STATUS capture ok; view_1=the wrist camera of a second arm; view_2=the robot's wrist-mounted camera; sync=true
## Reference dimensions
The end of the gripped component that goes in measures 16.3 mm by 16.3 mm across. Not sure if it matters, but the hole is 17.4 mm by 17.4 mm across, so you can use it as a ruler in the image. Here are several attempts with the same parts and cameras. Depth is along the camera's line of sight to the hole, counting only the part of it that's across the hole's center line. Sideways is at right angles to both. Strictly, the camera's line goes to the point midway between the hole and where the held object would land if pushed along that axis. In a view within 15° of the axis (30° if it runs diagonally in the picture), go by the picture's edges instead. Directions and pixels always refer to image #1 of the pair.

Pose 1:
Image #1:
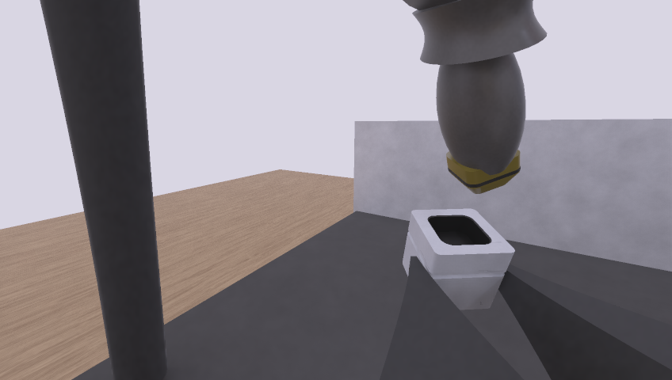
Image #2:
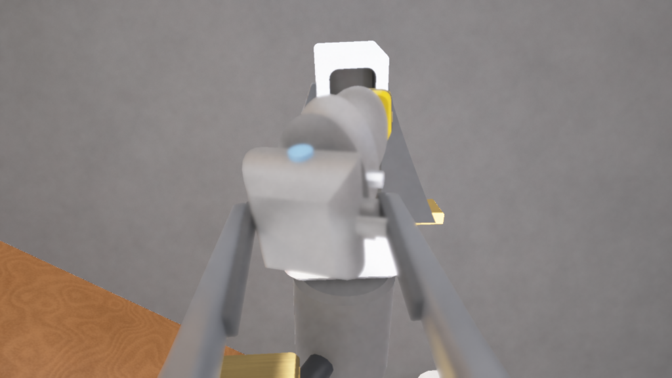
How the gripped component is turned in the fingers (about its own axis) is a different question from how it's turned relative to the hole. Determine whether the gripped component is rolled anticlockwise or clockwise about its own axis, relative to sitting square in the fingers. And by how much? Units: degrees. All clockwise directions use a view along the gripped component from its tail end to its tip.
3° anticlockwise
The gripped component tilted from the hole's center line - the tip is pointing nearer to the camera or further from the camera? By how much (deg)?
14° further
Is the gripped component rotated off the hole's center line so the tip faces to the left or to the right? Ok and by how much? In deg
16° right
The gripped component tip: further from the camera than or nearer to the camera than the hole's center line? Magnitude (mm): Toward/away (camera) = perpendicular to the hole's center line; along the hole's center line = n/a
2 mm further

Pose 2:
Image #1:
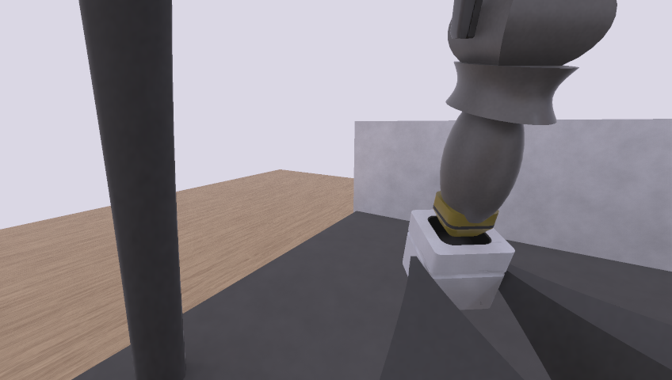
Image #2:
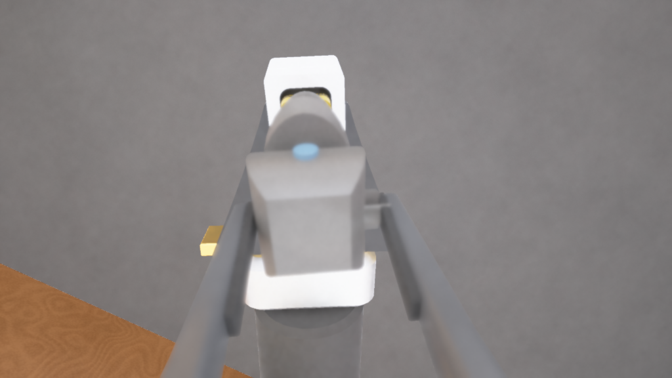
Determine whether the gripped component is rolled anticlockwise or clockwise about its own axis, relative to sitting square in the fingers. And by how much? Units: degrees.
0°
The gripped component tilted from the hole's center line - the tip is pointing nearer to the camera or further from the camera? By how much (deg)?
0°
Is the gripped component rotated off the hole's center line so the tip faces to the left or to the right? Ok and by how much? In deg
0°
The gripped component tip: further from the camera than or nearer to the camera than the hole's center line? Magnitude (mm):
0 mm

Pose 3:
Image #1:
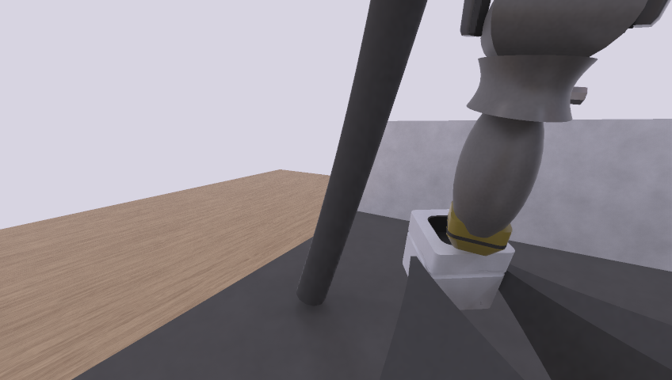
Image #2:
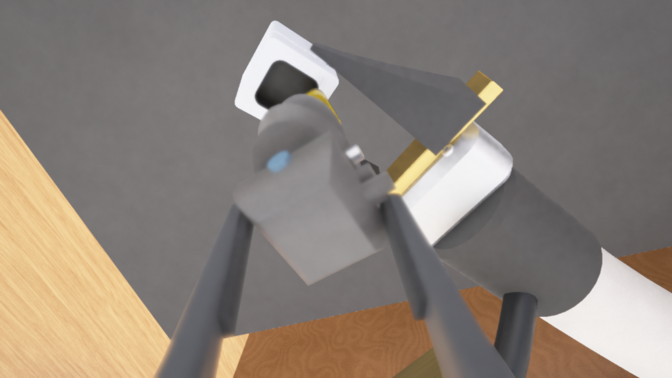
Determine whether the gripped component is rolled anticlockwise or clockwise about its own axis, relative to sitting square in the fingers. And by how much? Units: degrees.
28° anticlockwise
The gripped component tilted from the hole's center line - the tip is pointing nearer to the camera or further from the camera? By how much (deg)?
4° nearer
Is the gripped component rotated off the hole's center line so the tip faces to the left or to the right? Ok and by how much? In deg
0°
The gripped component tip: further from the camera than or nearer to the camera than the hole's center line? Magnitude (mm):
10 mm nearer

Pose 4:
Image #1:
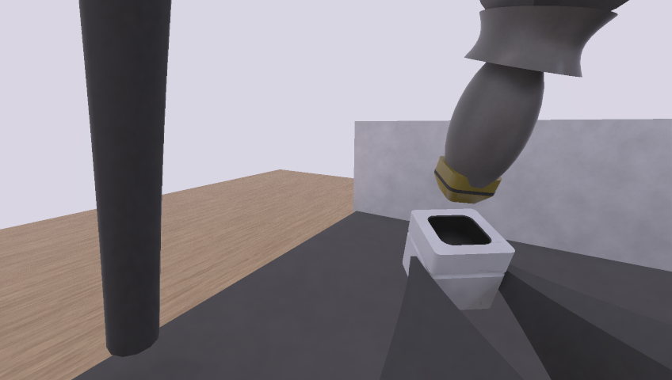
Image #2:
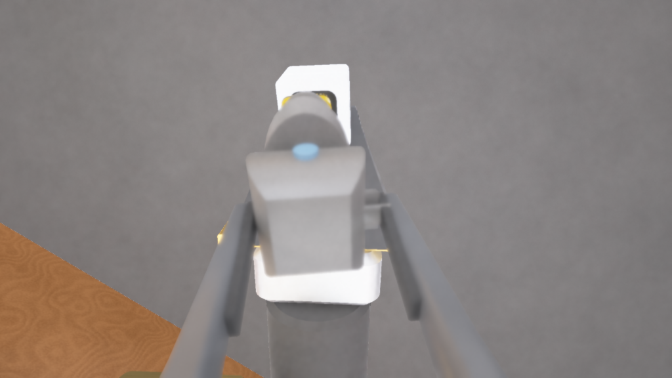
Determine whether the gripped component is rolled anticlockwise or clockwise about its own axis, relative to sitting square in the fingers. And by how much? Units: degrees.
0°
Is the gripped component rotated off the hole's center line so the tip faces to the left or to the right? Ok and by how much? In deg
7° left
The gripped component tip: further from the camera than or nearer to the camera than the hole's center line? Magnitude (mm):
3 mm further

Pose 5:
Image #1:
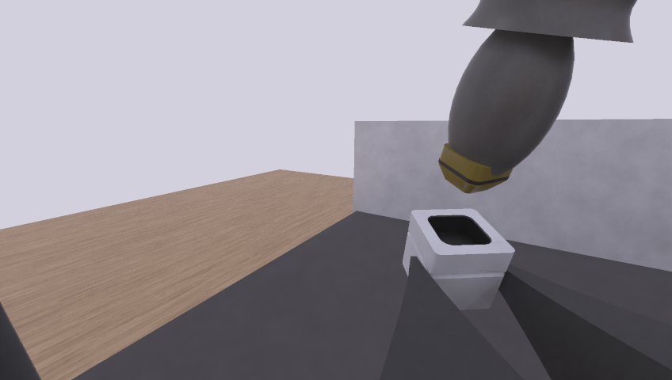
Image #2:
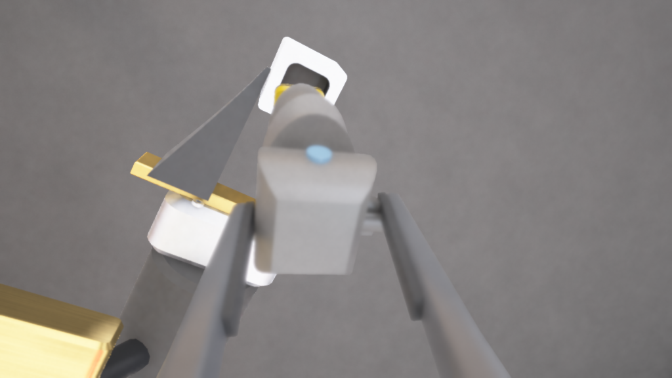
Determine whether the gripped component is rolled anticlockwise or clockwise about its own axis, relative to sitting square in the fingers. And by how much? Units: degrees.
10° clockwise
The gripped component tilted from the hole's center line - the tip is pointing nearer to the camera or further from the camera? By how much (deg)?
3° further
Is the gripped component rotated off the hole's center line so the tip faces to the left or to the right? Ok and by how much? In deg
7° left
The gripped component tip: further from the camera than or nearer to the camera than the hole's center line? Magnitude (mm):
2 mm nearer
